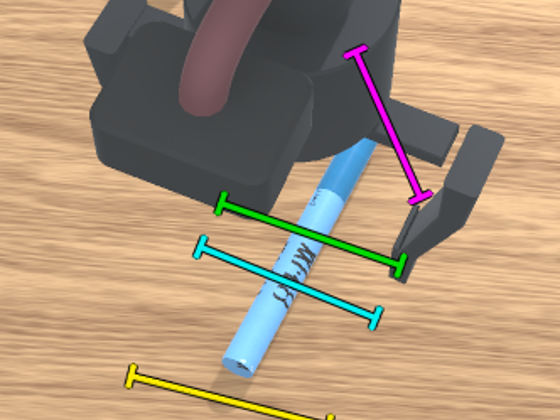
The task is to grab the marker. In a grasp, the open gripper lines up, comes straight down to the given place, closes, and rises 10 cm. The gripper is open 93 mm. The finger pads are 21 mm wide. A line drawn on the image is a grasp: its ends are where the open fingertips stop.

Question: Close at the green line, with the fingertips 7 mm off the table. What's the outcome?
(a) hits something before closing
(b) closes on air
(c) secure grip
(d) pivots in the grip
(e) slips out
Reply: c
